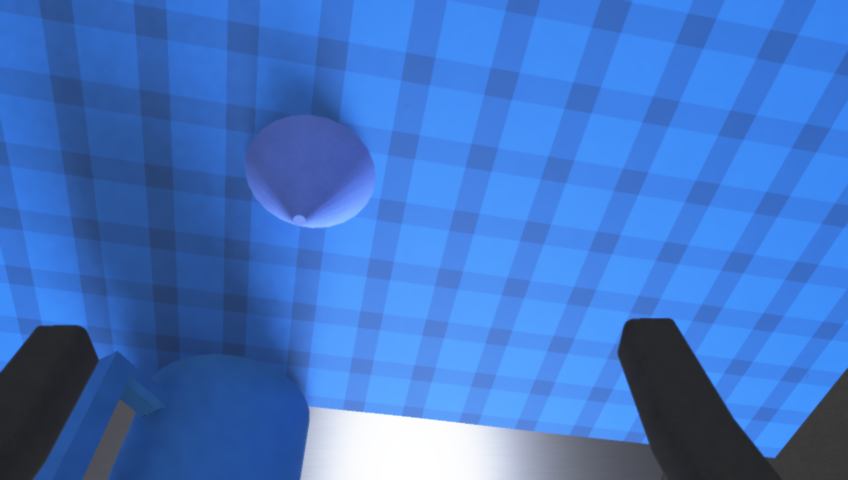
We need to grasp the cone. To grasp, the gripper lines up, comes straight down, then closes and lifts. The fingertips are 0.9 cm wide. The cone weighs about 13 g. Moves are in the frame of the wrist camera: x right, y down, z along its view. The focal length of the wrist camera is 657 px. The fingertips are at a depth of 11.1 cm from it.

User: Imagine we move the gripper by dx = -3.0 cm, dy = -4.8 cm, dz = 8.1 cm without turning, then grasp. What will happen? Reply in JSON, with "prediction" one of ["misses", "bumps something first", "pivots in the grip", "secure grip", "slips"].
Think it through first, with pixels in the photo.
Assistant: Open fingertips: (129, 134) and (435, 131)
Their height above the table: 1.8 cm
Way in: clear.
Between the pads: nothing. They close 1.1 cm to the side of it.
Answer: {"prediction": "misses"}

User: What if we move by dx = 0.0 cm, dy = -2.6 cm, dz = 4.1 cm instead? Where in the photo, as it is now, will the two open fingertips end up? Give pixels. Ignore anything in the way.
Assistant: (181, 202) and (568, 198)

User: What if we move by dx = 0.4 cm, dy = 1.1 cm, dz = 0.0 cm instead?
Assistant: (114, 412) and (641, 405)
